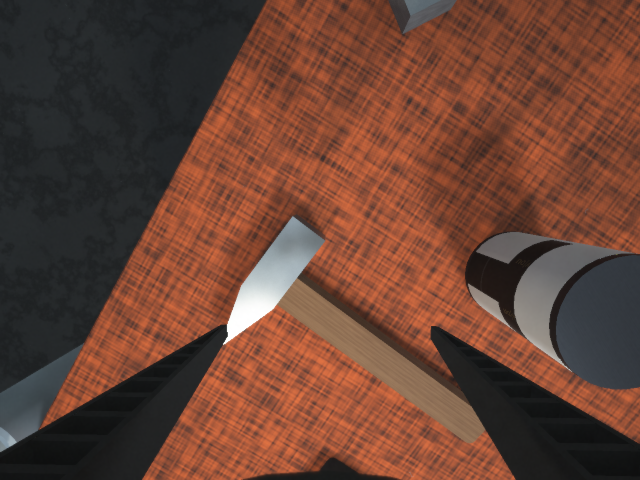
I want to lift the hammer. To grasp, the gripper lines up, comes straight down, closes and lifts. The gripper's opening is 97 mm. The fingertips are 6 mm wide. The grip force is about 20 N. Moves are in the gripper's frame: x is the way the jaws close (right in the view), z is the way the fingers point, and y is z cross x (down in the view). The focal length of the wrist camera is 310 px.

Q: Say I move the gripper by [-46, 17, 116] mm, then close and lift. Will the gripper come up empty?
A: Yes.

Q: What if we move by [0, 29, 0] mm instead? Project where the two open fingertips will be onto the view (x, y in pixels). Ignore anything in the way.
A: [230, 385] and [427, 388]

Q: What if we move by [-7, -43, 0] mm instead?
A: [208, 243] and [418, 243]

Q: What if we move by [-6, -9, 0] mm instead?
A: [215, 311] and [419, 313]

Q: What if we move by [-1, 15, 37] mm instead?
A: [245, 328] and [406, 329]

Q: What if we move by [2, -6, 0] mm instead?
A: [230, 317] and [434, 319]

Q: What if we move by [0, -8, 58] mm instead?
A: [255, 281] and [402, 281]

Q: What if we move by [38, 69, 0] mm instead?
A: [307, 460] and [500, 463]

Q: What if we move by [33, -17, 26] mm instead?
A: [300, 282] and [477, 283]
